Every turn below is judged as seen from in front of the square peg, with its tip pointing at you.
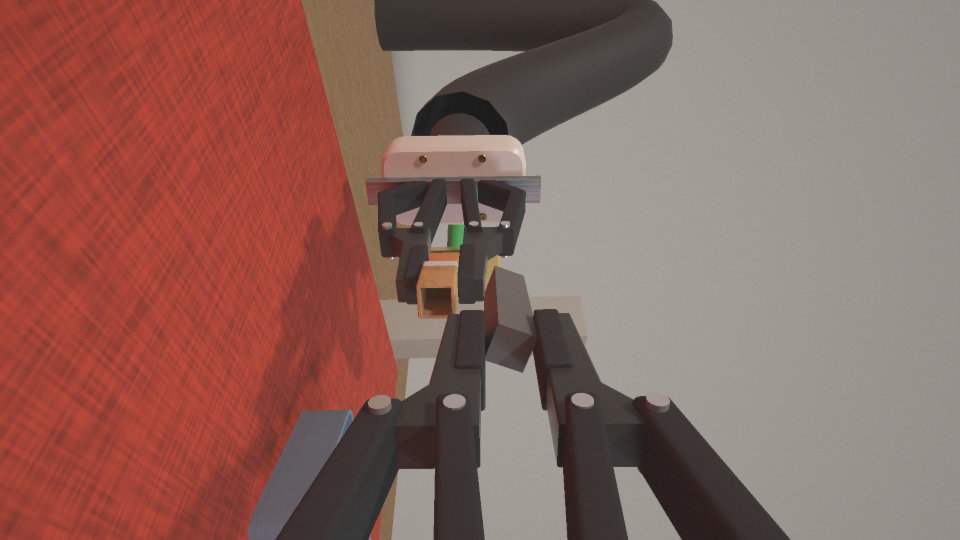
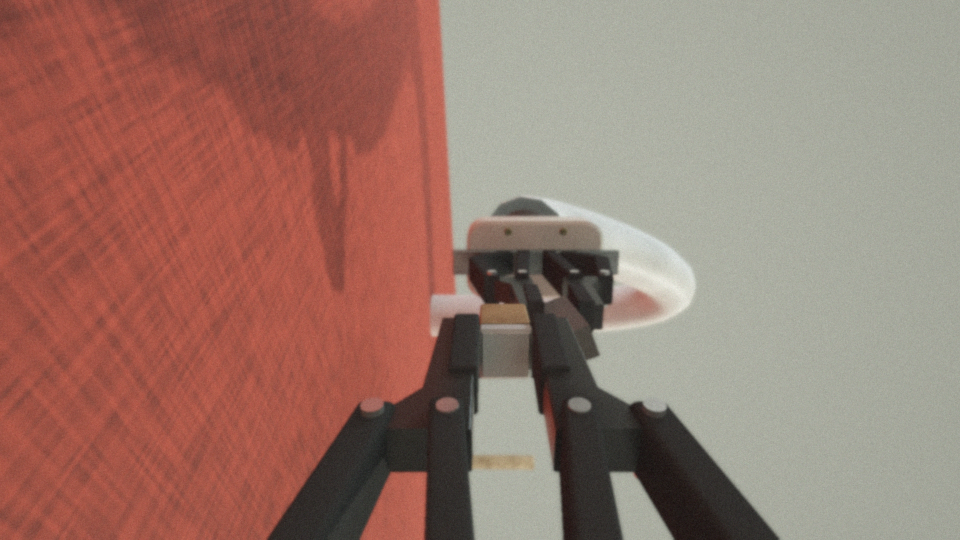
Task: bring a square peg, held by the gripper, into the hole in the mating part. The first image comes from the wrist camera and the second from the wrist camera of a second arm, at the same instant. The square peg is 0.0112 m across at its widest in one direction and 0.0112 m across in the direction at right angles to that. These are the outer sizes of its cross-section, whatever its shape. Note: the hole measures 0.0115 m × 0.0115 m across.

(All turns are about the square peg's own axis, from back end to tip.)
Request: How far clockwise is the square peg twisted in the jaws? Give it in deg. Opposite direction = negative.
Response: -21
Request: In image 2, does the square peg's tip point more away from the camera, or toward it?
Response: toward
